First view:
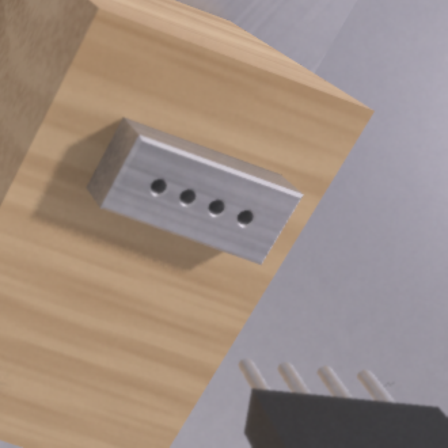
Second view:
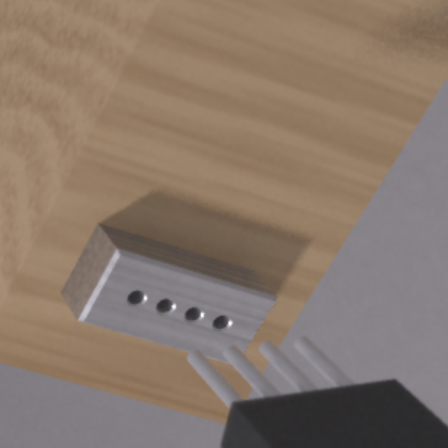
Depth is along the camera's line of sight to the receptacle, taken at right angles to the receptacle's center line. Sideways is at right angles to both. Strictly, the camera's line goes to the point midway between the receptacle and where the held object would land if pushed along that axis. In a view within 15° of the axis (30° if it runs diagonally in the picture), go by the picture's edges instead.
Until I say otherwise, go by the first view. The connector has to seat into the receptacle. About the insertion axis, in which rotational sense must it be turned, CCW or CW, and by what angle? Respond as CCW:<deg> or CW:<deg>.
CW:19

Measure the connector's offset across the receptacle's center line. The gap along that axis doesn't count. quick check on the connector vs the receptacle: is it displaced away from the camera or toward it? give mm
away from the camera, 8.7 mm

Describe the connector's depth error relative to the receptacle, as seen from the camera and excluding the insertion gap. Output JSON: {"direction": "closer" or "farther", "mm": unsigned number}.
{"direction": "farther", "mm": 8.7}

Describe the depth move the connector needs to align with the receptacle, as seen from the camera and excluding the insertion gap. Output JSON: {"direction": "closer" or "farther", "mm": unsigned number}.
{"direction": "closer", "mm": 8.7}

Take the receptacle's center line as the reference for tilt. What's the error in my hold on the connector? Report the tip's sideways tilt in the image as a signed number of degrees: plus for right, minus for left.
3°

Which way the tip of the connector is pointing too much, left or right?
It points too much to the right.

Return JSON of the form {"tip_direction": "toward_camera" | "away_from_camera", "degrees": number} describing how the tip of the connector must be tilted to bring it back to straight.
{"tip_direction": "toward_camera", "degrees": 7}

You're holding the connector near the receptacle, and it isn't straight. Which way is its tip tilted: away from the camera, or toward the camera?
away

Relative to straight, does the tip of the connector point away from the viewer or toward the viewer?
away
